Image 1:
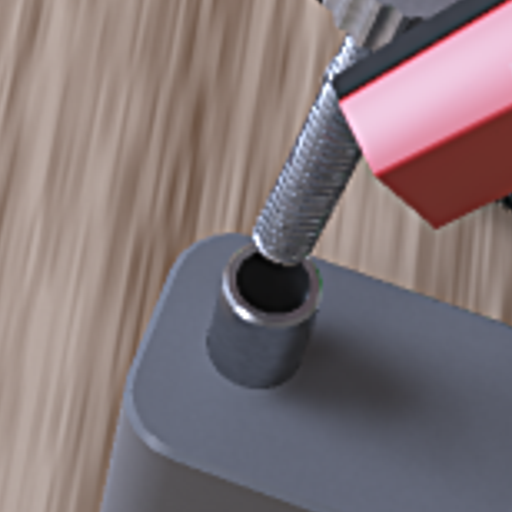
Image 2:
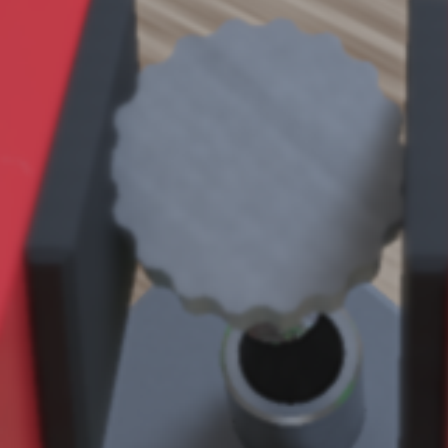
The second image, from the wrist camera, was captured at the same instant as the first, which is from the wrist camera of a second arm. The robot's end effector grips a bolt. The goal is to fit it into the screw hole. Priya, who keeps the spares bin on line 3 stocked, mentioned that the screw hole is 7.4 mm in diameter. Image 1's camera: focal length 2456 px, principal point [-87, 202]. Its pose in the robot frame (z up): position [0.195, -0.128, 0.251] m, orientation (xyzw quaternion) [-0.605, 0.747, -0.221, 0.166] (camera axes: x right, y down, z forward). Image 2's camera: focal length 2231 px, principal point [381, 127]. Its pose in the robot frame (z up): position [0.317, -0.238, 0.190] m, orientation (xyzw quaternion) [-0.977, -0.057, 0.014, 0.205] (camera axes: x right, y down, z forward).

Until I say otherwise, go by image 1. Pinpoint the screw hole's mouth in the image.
[273, 281]
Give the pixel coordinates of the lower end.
[282, 240]
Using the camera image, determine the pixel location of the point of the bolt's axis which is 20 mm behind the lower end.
[349, 107]
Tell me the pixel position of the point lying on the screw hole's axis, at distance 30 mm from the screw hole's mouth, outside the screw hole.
[322, 108]
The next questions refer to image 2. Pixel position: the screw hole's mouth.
[291, 353]
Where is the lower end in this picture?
[276, 298]
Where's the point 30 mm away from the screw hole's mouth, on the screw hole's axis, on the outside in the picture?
[268, 186]
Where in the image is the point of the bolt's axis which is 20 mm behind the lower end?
[268, 240]
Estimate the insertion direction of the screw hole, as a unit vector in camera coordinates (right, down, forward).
[0.00, 0.40, 0.92]
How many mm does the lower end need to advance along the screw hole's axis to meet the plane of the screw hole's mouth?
9 mm
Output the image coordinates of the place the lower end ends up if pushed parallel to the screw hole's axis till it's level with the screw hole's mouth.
[282, 343]
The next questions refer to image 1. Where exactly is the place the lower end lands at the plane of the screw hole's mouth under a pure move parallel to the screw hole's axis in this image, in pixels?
[268, 289]
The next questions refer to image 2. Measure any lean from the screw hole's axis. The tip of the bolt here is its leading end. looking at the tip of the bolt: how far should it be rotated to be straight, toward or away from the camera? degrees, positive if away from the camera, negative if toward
-10°
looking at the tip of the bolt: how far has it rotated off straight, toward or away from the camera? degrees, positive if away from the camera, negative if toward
+10°
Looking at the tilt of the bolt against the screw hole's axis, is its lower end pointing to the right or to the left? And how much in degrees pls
0 degrees
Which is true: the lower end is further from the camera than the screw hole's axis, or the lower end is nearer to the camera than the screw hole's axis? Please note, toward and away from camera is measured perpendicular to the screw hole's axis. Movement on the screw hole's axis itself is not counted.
further
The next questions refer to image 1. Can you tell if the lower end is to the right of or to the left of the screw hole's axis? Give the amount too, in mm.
0 mm
